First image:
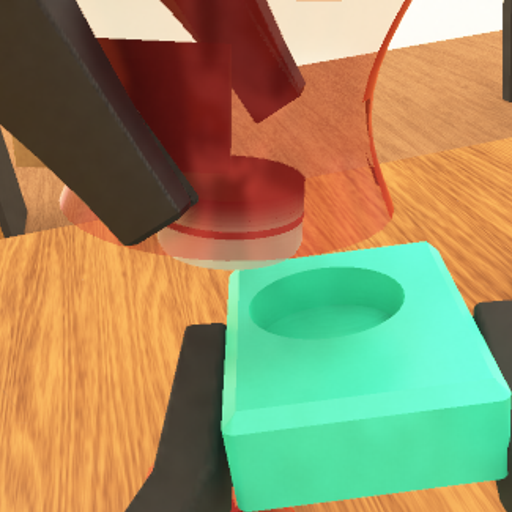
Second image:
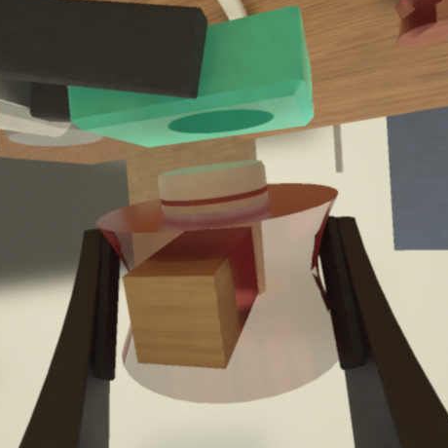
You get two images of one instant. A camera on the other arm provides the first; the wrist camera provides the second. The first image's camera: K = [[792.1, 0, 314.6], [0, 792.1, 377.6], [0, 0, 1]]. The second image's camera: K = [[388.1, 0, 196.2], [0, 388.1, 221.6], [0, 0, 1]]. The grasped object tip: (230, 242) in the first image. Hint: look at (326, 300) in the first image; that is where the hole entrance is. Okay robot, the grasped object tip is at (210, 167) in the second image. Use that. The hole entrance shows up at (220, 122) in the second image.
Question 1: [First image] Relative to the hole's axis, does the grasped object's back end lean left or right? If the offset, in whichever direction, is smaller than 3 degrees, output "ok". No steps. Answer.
right
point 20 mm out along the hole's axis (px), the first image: (313, 184)
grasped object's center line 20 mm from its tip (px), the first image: (230, 114)
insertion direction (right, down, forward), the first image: [0.11, 0.84, 0.53]
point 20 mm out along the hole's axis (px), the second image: (226, 203)
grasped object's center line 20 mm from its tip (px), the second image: (221, 256)
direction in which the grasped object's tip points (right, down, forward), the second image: [-0.13, -0.97, -0.20]
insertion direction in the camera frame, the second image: [-0.08, -1.00, -0.04]
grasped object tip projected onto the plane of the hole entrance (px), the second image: (205, 110)
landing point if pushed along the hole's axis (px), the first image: (242, 308)

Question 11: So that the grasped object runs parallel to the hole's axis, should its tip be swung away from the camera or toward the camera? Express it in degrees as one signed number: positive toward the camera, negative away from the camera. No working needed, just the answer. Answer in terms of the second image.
-9.0

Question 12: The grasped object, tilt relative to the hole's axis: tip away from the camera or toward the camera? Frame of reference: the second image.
toward
